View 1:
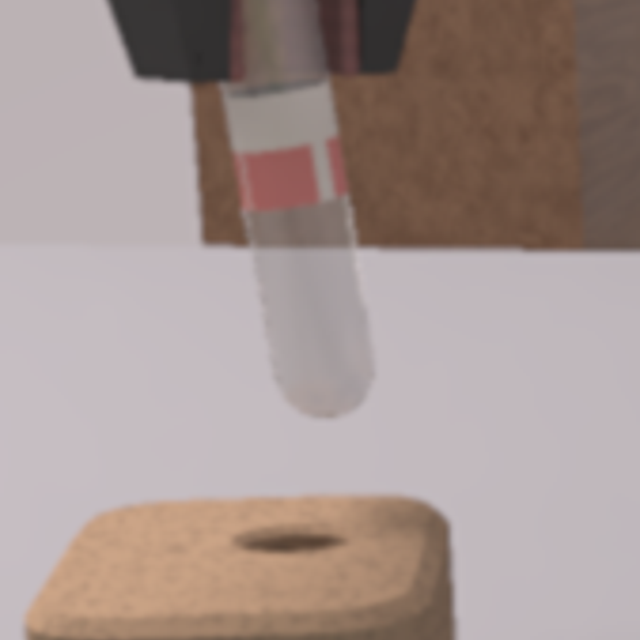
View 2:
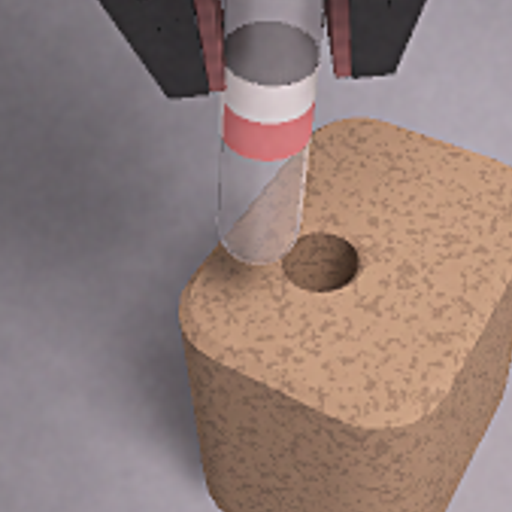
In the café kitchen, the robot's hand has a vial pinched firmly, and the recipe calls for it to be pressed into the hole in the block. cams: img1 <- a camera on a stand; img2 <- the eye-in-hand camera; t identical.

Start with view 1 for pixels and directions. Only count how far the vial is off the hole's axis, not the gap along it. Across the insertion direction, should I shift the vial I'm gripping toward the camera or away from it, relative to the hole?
I should shift it toward the camera.
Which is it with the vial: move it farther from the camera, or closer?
Move it closer to the camera, 10.3 mm.
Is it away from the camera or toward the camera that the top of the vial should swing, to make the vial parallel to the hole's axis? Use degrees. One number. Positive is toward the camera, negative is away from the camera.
+1
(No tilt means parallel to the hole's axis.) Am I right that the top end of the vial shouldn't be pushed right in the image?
No
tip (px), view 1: (332, 415)
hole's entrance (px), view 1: (294, 538)
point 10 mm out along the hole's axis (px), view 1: (287, 441)
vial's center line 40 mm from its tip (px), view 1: (265, 22)
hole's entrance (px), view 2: (320, 257)
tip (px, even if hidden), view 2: (256, 249)
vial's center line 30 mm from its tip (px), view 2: (268, 77)
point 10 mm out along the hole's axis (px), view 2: (320, 208)
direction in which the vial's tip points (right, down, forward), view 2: [-0.03, 0.67, 0.74]
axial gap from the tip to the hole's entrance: 10.3 mm
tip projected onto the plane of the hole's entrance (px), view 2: (260, 299)
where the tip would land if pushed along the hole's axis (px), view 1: (338, 513)
